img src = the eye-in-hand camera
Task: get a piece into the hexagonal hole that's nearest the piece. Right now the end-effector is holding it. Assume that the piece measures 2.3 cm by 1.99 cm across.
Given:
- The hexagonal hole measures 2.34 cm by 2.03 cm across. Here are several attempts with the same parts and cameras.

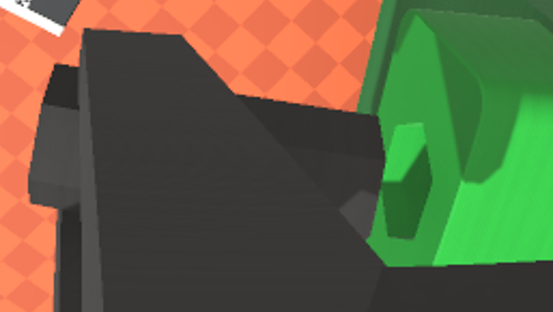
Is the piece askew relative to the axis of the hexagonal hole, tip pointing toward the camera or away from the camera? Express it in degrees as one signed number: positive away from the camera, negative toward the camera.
-8
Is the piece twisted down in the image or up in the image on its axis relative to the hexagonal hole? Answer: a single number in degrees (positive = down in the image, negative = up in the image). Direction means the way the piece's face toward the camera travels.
-20
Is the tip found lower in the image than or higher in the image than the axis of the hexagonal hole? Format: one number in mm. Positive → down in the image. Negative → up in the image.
1.4
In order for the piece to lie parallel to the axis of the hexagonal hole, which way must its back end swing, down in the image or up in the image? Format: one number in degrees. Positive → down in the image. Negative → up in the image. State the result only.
5
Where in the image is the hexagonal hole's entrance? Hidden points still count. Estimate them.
(404, 181)

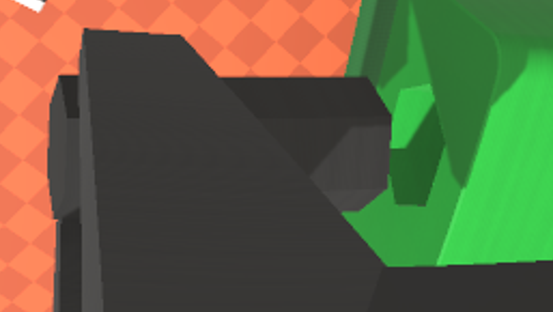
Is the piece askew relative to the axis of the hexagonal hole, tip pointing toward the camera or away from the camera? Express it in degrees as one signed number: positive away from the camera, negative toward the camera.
2
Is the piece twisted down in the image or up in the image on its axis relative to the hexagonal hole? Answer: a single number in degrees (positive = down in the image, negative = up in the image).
-21
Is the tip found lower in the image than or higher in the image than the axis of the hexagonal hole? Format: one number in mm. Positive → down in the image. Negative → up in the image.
0.0
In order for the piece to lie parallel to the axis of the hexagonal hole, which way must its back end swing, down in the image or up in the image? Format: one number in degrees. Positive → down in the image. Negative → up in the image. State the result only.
-3
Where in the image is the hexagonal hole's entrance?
(413, 146)

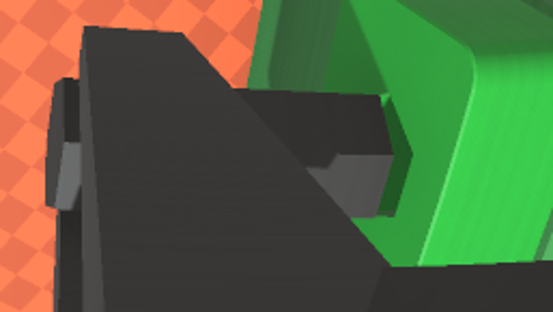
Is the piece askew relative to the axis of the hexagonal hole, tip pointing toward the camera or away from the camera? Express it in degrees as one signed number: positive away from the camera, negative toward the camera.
-8
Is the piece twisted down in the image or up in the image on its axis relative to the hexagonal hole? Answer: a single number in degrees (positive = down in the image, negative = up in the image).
0
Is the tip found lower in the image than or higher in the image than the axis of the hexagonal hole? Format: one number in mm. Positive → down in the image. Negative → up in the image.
0.0
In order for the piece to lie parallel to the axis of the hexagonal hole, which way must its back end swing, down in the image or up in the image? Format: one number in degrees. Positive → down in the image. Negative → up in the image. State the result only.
6
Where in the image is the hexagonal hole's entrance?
(372, 156)

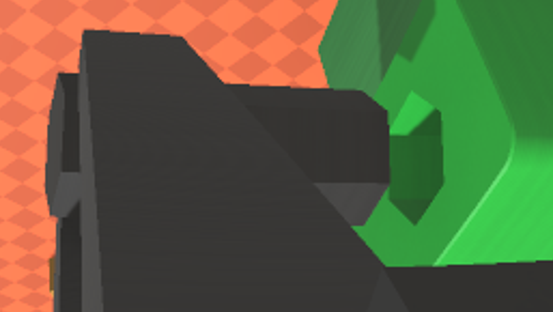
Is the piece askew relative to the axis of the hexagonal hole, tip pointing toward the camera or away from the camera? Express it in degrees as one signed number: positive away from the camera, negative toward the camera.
0
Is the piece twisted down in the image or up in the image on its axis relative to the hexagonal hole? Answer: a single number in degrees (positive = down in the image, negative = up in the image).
0
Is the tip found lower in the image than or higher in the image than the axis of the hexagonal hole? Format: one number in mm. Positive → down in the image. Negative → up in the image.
0.0
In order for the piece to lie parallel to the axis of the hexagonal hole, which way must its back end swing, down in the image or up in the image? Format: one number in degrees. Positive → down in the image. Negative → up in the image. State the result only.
0
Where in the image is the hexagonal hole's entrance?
(414, 157)

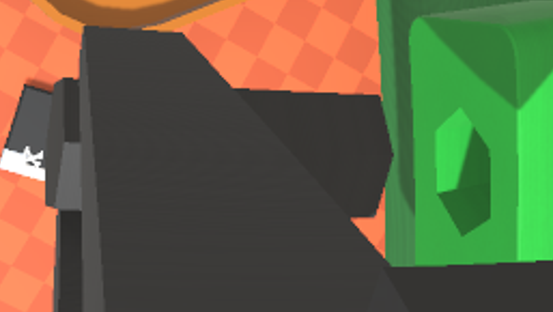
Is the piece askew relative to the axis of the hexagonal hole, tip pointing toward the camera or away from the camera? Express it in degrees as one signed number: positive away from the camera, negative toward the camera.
4
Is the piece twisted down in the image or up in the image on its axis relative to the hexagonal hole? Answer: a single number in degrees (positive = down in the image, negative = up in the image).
18
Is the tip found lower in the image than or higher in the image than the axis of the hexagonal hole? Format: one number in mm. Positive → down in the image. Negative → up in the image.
-5.7
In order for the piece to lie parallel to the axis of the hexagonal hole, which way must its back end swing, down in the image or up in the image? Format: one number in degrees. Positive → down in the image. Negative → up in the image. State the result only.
9
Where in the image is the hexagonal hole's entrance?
(461, 173)

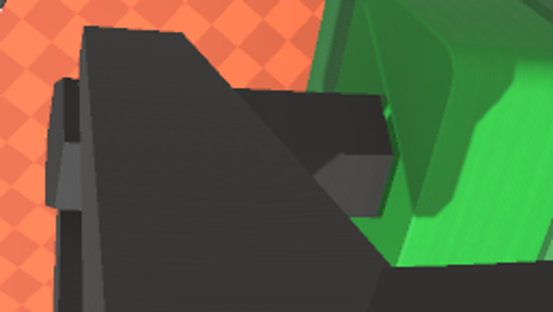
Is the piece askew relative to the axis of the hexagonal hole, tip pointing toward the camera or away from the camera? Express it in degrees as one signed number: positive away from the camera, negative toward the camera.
0
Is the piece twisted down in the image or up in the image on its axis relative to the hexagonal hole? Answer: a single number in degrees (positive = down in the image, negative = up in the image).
0
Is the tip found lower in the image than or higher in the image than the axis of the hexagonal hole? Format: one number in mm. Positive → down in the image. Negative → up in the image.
0.0
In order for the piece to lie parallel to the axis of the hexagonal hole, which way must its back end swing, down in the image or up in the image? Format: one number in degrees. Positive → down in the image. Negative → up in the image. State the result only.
0
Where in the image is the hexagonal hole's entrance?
(369, 156)

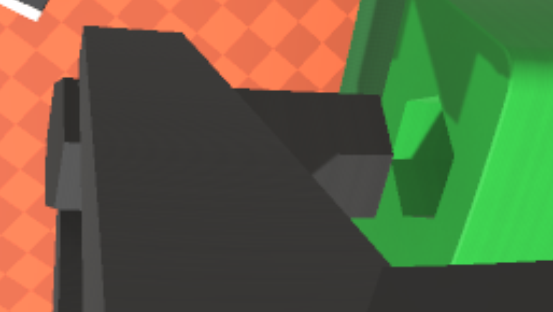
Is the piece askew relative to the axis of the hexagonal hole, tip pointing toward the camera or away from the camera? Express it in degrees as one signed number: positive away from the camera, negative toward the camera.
0
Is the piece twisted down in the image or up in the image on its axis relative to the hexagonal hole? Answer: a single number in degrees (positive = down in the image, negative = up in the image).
0
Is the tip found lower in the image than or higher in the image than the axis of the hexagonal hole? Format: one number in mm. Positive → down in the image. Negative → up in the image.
0.0
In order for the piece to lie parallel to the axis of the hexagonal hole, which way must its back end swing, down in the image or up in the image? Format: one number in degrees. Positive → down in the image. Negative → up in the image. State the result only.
0
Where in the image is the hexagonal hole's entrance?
(420, 157)

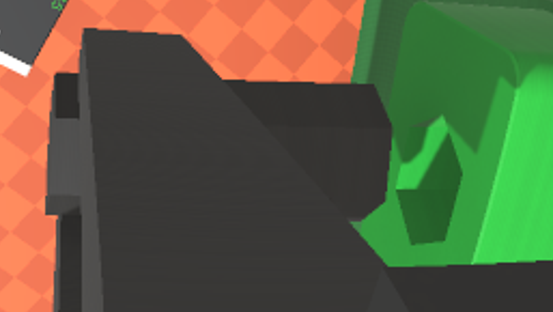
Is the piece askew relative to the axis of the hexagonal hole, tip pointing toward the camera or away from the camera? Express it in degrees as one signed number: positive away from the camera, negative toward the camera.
-5
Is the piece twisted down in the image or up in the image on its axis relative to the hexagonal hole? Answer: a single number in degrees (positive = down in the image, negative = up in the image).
-12
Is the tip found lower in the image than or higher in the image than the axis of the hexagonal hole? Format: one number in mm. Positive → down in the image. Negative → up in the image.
-4.5
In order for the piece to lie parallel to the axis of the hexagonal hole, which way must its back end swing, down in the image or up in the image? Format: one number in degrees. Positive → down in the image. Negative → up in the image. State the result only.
-1
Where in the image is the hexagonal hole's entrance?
(427, 181)
